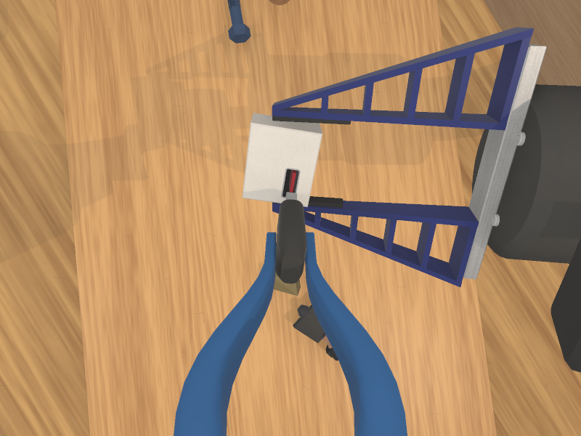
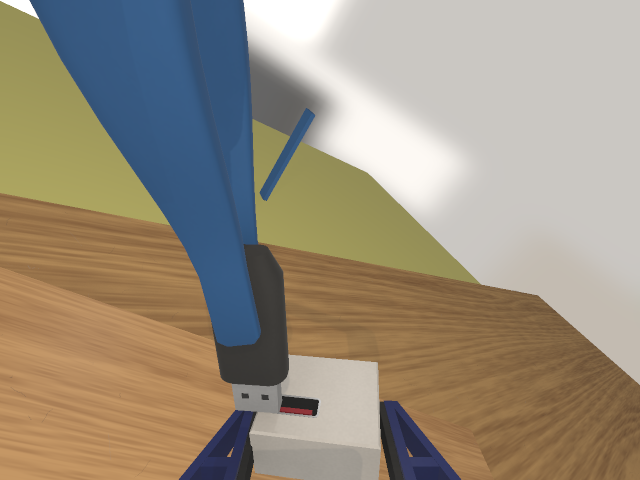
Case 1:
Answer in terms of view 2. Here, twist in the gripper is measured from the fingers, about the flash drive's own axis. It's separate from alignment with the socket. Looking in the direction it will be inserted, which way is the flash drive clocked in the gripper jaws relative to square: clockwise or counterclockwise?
Clockwise
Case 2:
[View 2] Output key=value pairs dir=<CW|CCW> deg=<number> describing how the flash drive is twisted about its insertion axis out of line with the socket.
dir=CCW deg=2.4
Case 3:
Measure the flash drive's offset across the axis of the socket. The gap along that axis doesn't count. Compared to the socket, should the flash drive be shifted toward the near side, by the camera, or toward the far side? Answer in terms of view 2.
Toward the near side, 2.0 mm.
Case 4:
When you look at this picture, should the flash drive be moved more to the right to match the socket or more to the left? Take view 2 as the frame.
right
